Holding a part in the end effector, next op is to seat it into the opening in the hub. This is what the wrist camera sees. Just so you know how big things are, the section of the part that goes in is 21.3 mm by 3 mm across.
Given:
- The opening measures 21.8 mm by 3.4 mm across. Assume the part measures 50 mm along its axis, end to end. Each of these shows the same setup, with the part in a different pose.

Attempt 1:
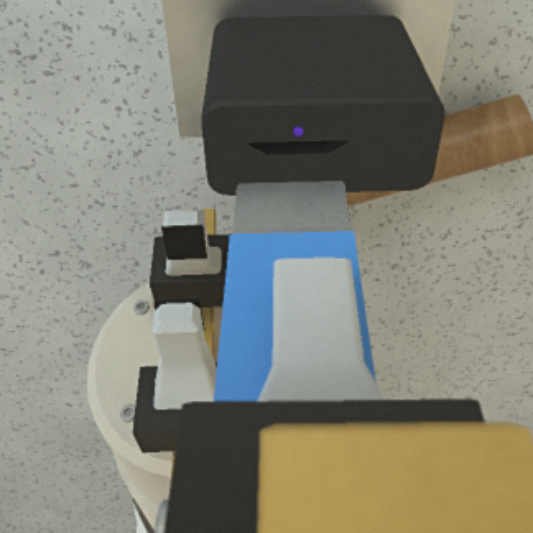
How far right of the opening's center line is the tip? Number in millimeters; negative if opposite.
-2
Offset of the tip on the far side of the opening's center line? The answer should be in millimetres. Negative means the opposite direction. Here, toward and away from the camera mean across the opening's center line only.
0
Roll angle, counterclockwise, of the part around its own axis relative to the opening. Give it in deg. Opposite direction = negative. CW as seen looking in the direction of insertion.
1
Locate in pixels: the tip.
(290, 187)

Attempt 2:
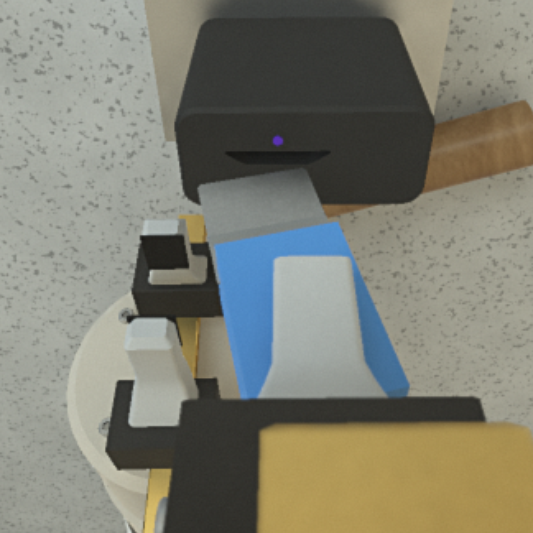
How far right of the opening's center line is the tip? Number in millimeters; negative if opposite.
-5
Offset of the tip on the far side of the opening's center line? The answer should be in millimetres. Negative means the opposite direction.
0
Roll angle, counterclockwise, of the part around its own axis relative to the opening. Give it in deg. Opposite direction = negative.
0
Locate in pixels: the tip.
(252, 181)

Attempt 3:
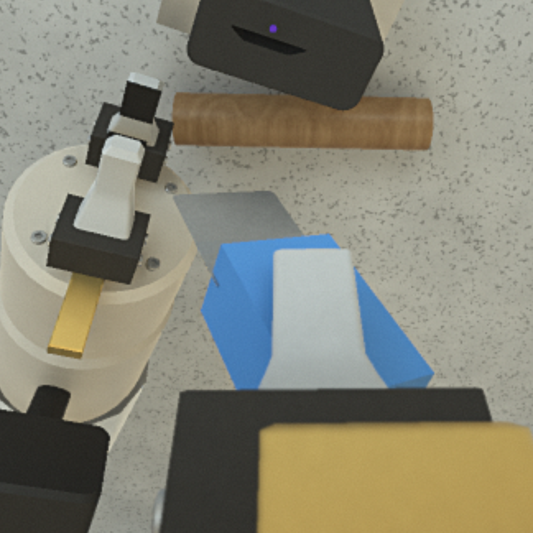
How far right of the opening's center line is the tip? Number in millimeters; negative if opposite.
-7
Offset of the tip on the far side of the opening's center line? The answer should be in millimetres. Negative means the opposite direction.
4
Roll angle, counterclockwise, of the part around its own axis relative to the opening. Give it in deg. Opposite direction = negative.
2
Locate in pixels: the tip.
(222, 198)

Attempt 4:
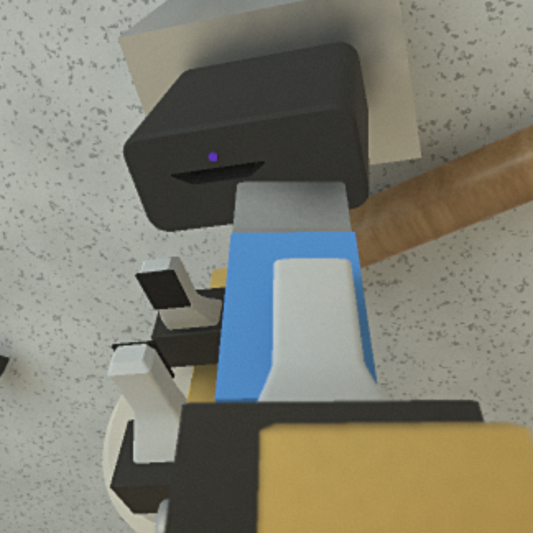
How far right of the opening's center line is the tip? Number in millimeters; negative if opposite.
15
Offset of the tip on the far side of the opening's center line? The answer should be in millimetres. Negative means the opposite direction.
-8
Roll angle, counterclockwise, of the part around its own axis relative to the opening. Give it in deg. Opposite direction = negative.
-13
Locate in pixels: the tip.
(290, 187)

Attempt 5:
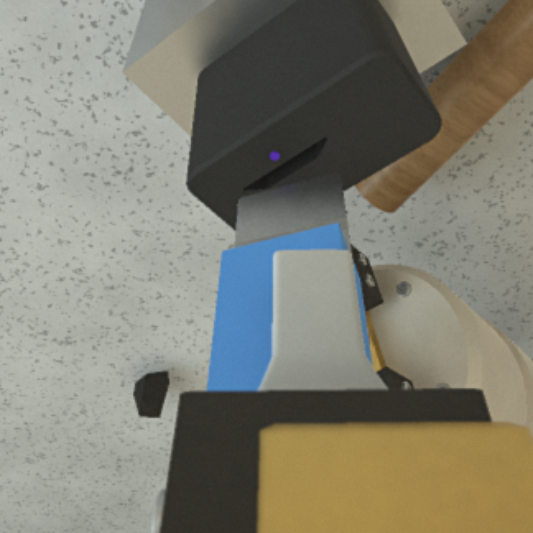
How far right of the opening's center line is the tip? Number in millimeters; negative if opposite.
0
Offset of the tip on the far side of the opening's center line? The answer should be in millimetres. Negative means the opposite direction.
0
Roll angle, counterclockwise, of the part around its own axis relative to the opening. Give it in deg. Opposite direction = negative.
-19
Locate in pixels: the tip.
(290, 189)

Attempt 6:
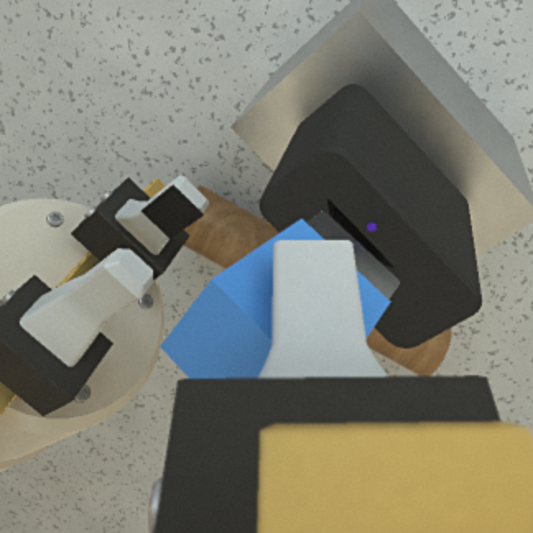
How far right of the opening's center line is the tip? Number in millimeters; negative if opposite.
1
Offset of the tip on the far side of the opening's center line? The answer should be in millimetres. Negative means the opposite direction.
-2
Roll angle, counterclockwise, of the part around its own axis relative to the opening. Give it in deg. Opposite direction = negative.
13
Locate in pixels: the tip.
(357, 249)

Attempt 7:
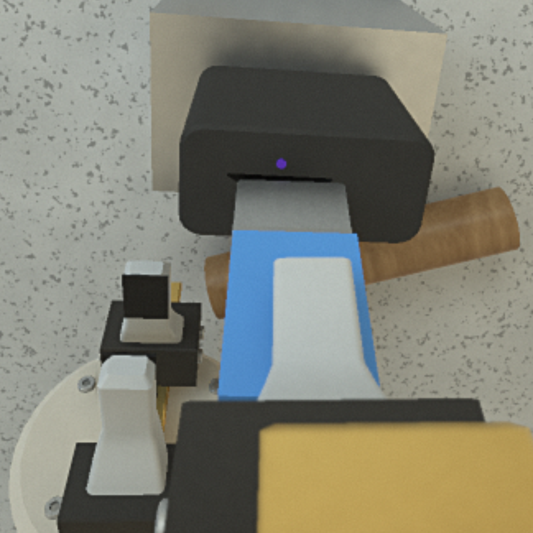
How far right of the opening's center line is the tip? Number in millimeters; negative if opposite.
2
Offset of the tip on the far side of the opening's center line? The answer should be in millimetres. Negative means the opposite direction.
-1
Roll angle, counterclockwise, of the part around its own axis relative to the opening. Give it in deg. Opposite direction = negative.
2
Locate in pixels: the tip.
(290, 186)

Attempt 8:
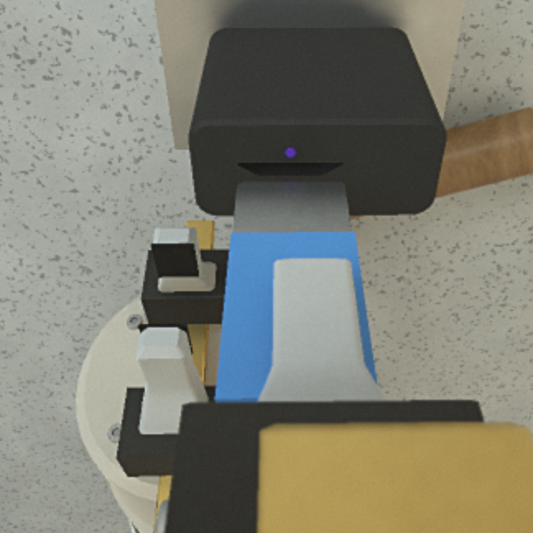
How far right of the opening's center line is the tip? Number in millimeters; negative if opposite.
0
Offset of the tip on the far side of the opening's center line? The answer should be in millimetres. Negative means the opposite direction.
0
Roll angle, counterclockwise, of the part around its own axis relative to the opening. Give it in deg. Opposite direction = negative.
0
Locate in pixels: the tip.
(290, 187)
